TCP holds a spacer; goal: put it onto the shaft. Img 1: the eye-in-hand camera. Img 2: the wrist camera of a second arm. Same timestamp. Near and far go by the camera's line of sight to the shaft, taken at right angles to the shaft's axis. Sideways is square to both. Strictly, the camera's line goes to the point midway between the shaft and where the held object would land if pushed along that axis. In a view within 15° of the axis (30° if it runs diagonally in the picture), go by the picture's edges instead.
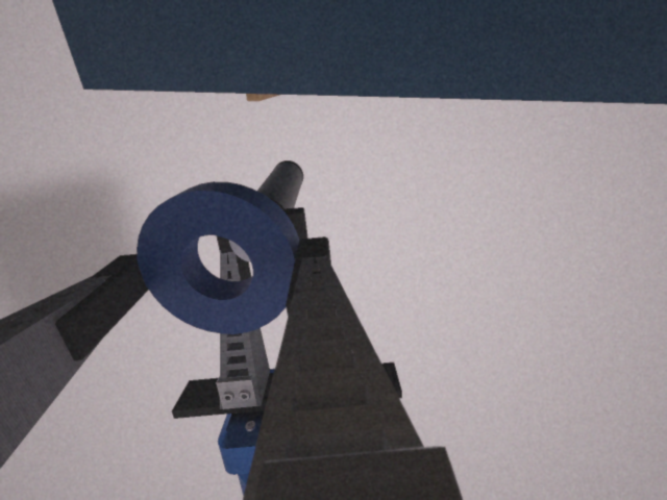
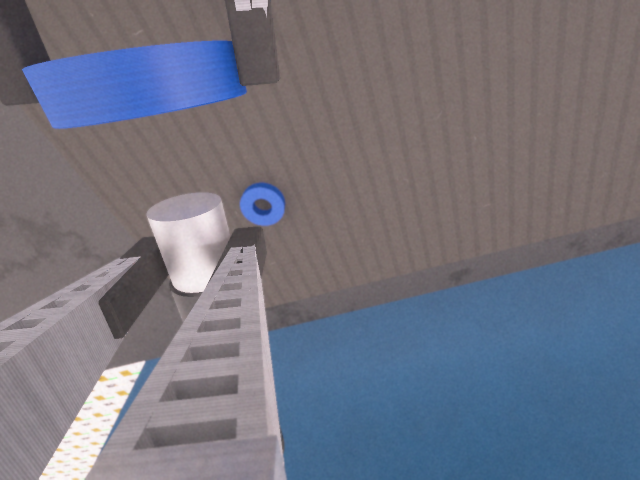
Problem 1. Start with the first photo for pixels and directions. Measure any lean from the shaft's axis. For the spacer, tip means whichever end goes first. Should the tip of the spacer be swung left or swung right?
It should be swung left.
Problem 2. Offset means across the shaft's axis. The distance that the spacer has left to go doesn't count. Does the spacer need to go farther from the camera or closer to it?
Farther from the camera, by 4 mm.
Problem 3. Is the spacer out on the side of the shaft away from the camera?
No
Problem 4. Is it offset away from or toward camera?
Toward
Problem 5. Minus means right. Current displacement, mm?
5 mm
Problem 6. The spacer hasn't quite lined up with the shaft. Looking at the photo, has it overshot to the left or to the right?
It has overshot to the left.
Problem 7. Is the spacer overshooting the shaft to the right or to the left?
left
